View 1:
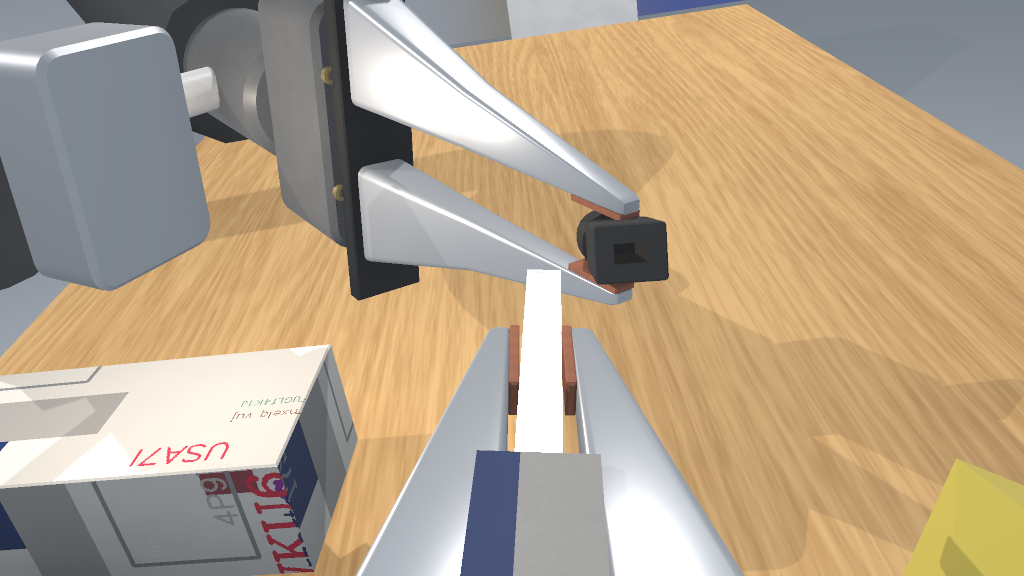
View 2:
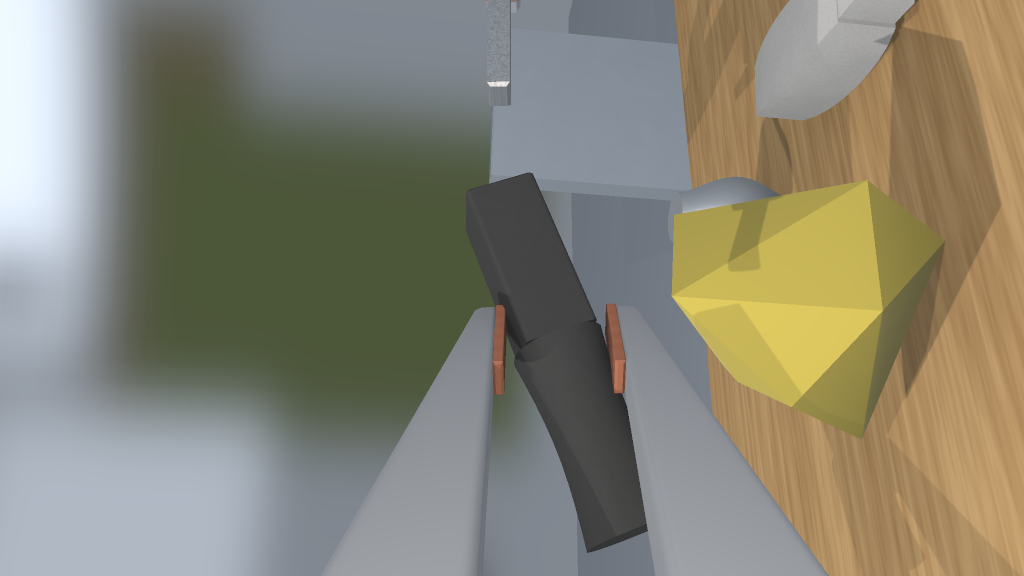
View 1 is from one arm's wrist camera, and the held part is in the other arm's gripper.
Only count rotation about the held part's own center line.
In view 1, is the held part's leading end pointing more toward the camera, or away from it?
Toward
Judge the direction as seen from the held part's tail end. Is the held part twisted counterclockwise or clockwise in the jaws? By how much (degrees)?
Clockwise, 5.0 degrees
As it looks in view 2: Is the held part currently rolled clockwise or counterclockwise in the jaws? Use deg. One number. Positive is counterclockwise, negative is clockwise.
-5.0
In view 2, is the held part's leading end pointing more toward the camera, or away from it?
Away
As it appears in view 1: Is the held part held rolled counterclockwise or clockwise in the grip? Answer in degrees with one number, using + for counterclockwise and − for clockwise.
5.0
